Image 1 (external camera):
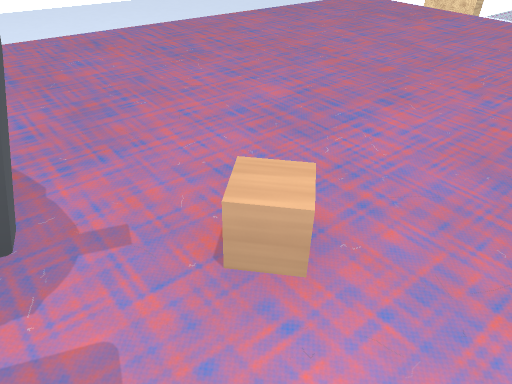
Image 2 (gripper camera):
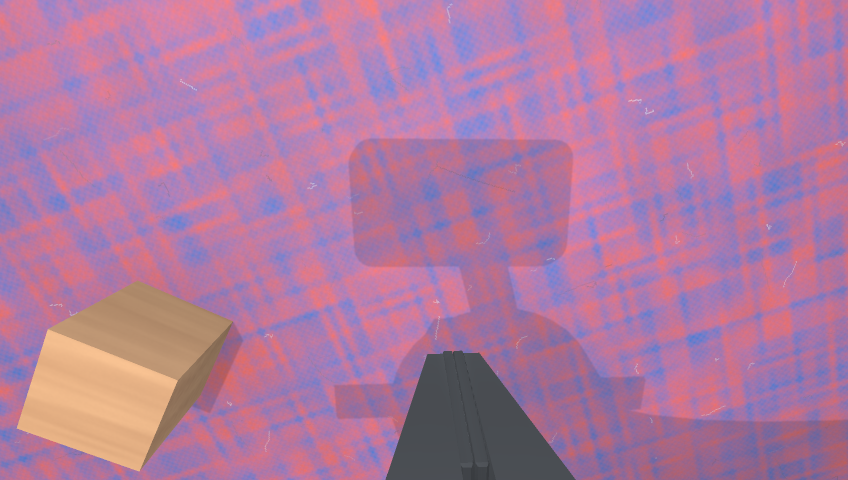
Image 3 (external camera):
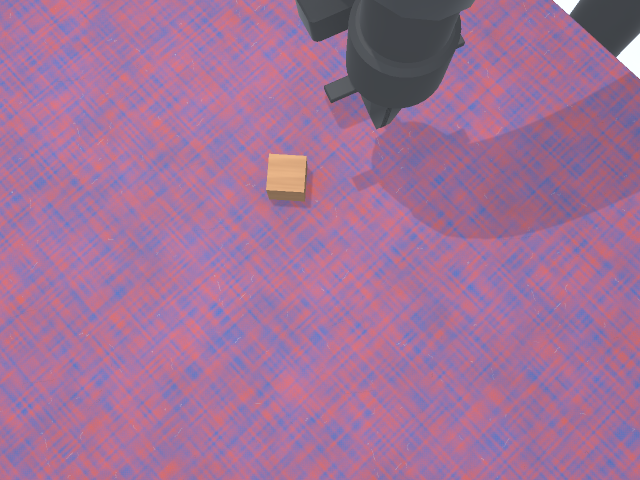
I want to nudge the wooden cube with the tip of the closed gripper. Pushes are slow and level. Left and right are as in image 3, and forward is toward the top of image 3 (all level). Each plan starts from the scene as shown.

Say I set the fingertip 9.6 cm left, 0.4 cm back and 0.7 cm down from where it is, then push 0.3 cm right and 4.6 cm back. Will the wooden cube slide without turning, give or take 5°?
No.

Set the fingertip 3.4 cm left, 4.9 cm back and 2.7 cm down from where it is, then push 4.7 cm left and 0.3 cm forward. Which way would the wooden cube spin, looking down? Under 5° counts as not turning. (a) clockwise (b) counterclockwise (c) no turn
c

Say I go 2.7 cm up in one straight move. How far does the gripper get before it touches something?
All the way

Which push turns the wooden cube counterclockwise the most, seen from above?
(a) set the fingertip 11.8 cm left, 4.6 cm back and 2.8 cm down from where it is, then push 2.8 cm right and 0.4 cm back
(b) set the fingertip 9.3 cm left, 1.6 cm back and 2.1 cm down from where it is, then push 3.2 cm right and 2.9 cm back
(a)

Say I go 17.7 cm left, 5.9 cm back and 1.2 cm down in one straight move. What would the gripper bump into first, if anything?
The wooden cube
